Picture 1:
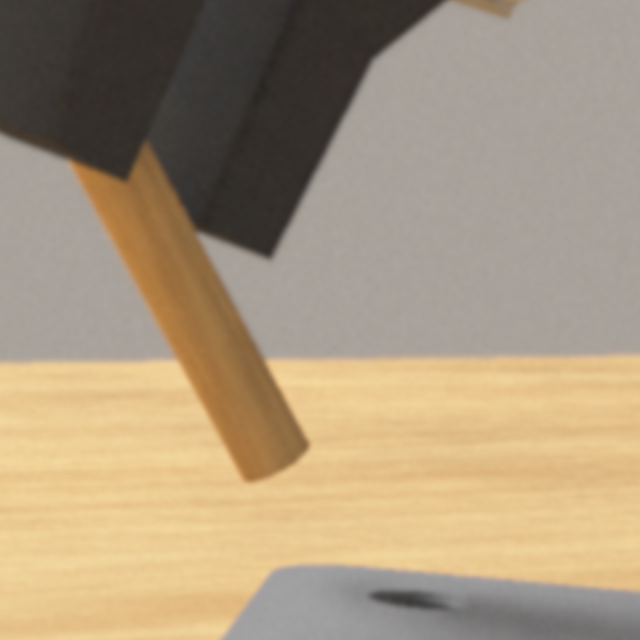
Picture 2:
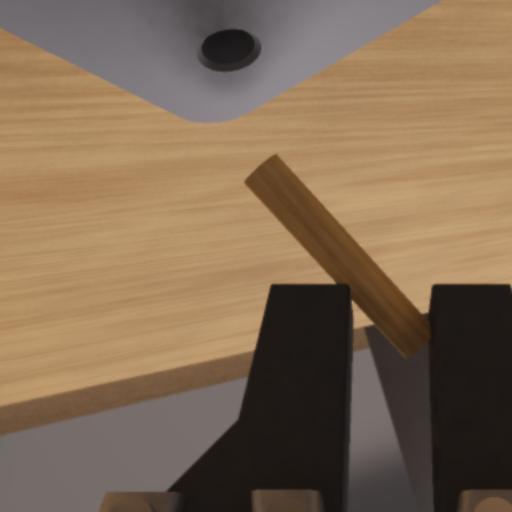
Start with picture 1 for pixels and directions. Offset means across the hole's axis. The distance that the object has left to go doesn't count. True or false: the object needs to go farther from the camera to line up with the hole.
False
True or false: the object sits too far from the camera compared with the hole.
True
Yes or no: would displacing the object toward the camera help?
Yes
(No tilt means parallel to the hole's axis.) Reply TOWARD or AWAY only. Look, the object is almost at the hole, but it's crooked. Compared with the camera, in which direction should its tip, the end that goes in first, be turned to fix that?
TOWARD
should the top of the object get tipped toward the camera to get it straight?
no
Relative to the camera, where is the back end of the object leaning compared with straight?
Toward the camera
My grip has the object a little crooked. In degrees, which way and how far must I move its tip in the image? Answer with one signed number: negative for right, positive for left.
30°
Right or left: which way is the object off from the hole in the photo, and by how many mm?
Left, 11 mm
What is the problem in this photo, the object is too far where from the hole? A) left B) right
A
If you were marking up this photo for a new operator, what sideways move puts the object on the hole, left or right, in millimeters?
Right, 11 mm
